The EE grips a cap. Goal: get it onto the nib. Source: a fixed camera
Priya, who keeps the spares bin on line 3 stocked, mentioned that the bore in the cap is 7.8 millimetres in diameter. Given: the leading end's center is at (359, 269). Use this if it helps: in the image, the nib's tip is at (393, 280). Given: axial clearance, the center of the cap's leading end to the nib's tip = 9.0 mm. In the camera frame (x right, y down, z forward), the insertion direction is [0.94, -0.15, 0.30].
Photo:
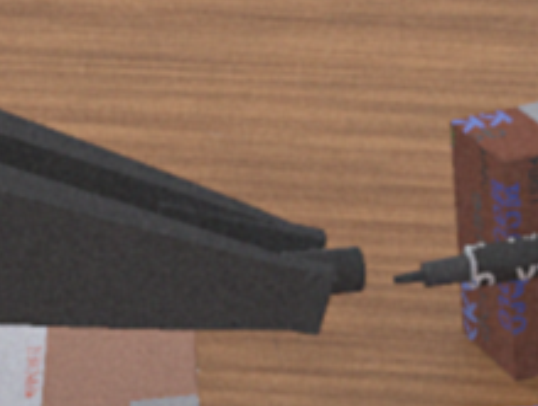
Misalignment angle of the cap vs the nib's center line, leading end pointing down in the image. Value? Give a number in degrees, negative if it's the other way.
4

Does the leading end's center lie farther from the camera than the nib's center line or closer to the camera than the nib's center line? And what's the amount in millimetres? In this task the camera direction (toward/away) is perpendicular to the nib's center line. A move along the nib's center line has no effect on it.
Unclear from this view: probably between 16 mm closer and 4 mm closer. I'd look again from closer, or from another side.

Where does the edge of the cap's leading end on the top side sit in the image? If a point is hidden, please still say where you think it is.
(357, 245)

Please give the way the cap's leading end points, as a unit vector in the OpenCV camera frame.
[0.92, -0.07, 0.38]

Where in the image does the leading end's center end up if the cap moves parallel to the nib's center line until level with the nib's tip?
(396, 263)
